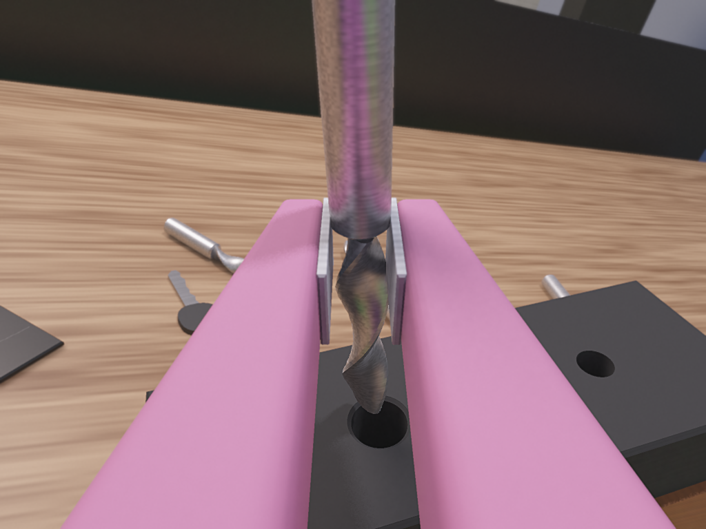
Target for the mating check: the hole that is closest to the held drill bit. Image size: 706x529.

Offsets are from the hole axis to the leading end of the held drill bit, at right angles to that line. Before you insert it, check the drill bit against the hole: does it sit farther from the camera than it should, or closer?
Farther
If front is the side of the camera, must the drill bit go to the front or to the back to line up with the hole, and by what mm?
To the front, 1.6 mm.
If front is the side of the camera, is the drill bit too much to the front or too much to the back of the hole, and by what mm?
Too much to the back, 1.6 mm.
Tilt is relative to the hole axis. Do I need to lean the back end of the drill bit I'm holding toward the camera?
No.
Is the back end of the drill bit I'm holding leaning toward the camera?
Yes.
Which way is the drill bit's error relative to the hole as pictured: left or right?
Left
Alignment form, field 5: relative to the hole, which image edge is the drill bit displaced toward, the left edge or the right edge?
Left edge
